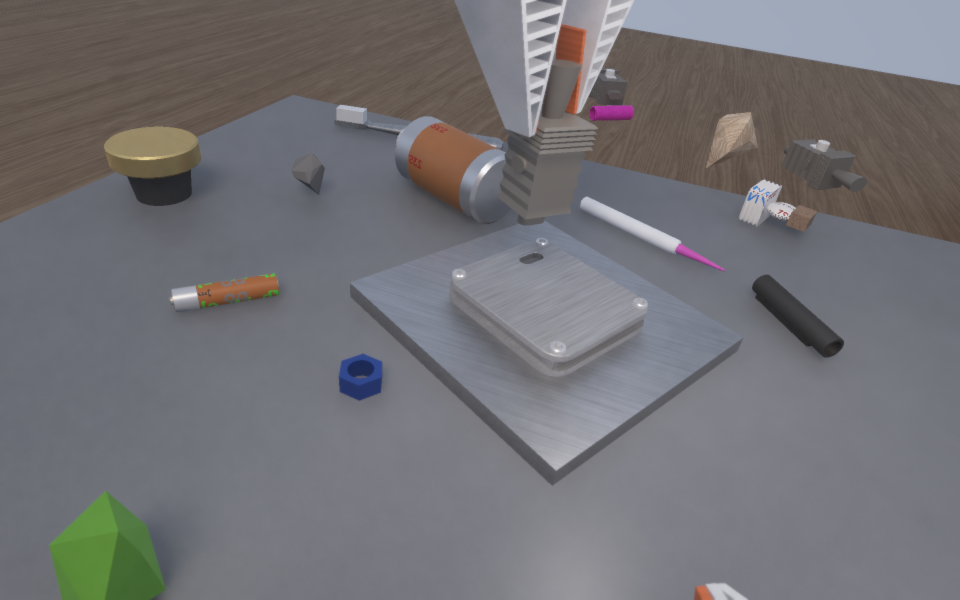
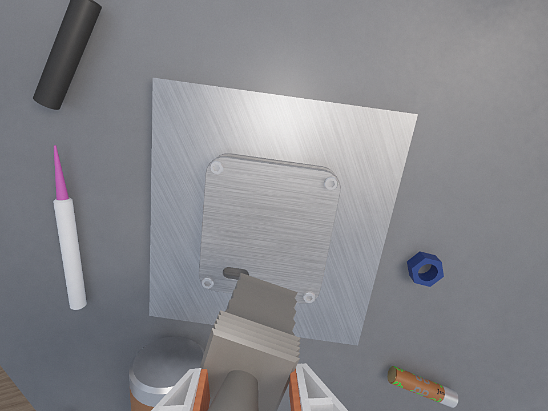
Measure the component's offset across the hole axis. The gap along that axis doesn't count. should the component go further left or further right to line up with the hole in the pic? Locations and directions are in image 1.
further right
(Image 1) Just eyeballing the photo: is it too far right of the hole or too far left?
It's too far left.
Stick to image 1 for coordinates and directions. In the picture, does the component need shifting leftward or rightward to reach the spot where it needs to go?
It needs shifting rightward.
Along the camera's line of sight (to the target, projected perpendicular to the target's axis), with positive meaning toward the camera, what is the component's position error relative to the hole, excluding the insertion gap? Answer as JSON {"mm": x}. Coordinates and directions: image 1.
{"mm": 18.6}
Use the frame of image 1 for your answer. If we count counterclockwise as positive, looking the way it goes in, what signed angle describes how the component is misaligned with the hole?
-10°
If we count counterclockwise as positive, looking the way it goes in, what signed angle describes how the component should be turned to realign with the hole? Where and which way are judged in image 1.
10°
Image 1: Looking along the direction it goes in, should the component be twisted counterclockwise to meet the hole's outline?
Yes.
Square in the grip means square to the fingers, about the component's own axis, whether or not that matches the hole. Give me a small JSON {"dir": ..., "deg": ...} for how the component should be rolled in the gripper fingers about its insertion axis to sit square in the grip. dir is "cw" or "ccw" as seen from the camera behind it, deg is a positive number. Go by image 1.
{"dir": "ccw", "deg": 19}
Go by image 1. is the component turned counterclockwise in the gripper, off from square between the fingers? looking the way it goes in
no
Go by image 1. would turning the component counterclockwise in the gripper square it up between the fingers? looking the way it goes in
yes
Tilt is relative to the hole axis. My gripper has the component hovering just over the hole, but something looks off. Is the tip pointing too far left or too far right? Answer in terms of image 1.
Too far left.
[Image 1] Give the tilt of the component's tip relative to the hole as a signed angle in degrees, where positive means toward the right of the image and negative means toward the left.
-2°
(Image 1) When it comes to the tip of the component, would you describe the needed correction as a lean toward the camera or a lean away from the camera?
Away
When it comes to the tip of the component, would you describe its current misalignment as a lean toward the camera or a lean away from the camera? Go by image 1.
Toward
